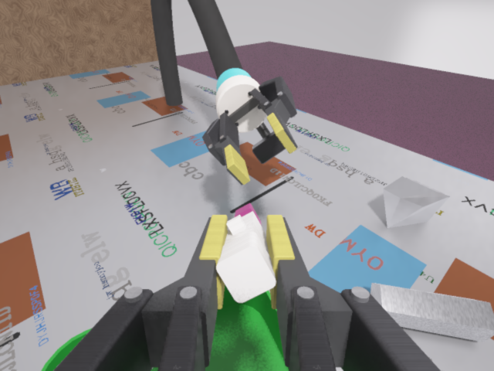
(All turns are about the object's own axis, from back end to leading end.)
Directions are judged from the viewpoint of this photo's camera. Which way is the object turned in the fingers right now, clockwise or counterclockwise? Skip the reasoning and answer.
Counterclockwise
